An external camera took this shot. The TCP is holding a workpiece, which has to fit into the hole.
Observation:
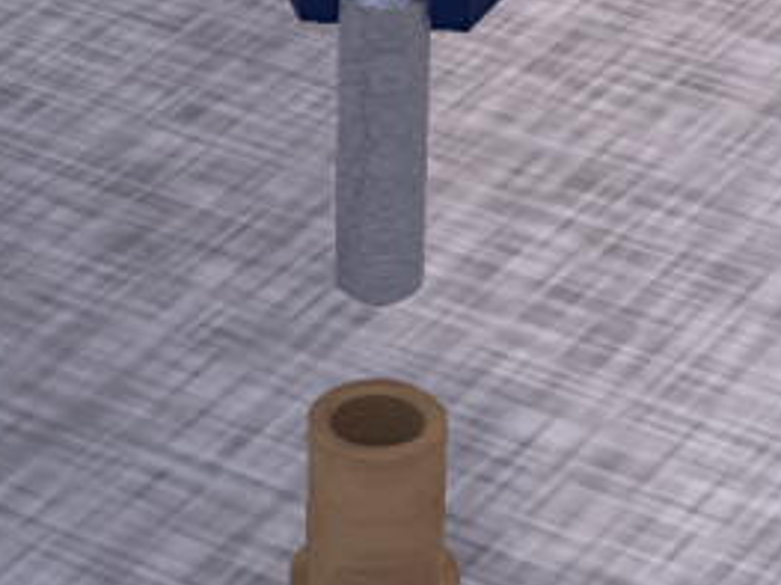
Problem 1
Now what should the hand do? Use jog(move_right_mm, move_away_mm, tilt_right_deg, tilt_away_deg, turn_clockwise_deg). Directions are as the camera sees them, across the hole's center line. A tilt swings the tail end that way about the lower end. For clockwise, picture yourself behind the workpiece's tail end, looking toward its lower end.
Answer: jog(0.1, 0.3, 0, 0, 0)
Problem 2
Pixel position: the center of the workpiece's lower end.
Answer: (379,286)
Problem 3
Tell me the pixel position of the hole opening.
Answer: (377,415)
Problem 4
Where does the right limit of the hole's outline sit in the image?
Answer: (425,416)
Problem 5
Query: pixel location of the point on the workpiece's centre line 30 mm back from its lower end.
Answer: (383,50)
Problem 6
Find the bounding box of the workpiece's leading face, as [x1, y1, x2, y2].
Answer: [343, 267, 414, 305]
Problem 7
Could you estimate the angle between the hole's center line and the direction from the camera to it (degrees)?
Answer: 56°
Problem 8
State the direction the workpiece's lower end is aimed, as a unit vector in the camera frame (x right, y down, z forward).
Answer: [0.02, 0.82, 0.57]
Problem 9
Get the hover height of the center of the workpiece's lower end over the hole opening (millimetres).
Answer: 17.8 mm
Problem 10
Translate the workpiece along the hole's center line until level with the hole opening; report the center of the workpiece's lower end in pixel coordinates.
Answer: (376,417)
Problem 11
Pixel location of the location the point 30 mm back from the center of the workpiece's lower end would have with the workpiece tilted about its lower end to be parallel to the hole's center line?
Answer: (383,50)
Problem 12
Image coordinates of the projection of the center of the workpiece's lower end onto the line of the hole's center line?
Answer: (380,285)
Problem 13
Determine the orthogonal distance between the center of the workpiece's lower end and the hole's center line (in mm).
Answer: 0.3 mm
